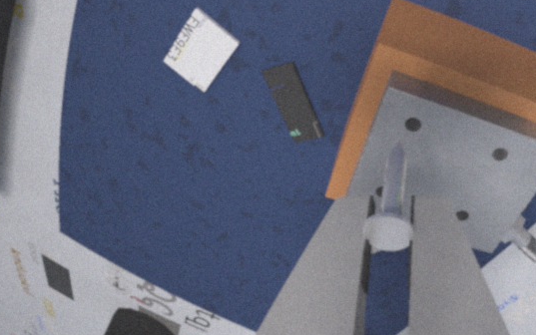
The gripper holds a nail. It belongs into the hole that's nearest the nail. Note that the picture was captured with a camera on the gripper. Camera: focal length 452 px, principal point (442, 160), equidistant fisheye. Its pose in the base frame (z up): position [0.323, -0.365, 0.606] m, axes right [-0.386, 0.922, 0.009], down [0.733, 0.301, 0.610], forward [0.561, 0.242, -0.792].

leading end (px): (399, 141)
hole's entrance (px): (413, 124)
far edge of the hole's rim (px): (412, 131)
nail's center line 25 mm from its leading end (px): (389, 220)
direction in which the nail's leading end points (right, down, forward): [0.00, -0.63, 0.78]
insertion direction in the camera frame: [-0.01, -0.61, 0.79]
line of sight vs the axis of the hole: 33.1°
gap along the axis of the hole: 21.3 mm
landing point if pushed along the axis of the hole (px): (404, 95)
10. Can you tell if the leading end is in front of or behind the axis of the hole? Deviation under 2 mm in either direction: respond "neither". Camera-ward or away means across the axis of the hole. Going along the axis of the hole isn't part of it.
in front
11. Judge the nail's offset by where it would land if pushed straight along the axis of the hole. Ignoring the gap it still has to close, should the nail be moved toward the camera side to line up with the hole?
No
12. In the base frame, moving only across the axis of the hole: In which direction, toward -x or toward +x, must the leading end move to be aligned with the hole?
+x
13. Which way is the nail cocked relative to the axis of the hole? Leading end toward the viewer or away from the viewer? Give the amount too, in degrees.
toward, 1.5°
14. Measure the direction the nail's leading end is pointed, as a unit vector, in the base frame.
[-0.03, 0.00, -1.00]
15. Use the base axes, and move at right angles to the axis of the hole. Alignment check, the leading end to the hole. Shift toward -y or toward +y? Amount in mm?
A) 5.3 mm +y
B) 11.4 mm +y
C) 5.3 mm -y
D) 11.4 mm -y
A
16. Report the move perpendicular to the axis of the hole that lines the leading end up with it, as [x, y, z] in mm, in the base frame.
[7.9, 5.3, 0.0]
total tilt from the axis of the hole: 1.5°
